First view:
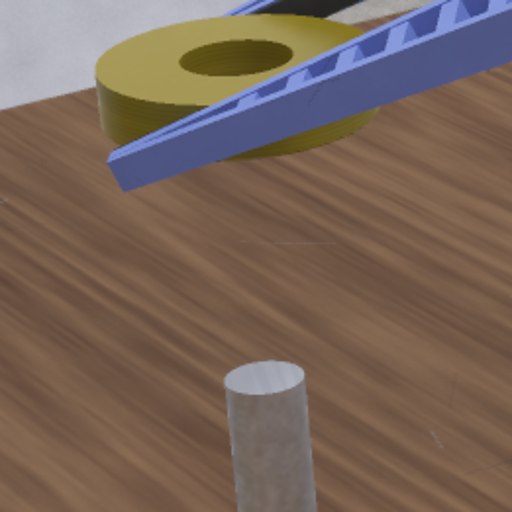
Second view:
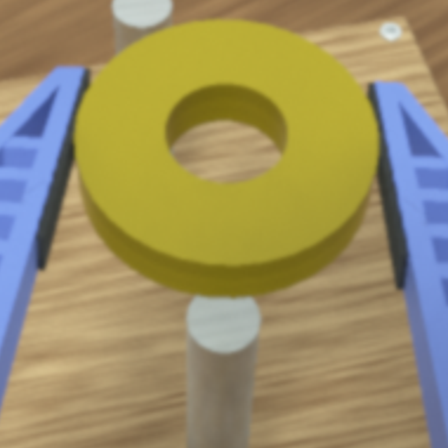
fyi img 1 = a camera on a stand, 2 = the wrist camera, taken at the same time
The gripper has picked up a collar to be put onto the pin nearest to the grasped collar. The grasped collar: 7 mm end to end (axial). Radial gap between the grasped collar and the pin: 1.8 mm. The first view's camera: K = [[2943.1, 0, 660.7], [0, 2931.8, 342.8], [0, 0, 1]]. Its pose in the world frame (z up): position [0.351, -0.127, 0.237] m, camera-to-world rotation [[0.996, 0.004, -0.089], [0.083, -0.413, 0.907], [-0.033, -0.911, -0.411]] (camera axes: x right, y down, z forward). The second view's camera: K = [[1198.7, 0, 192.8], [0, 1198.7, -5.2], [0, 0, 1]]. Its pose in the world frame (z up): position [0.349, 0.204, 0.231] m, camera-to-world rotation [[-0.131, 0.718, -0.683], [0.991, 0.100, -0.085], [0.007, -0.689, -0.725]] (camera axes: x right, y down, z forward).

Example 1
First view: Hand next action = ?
It's lined up and straight, so push it straight on.
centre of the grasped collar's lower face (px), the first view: (241, 113)
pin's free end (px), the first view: (264, 377)
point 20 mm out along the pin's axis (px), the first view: (249, 229)
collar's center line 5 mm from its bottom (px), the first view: (237, 73)
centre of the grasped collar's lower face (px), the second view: (224, 168)
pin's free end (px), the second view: (223, 318)
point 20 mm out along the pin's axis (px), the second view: (227, 238)
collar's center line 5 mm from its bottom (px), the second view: (226, 142)
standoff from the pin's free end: 35 mm
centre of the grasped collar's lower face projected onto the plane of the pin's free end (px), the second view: (218, 321)
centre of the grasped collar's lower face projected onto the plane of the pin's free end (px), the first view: (267, 379)
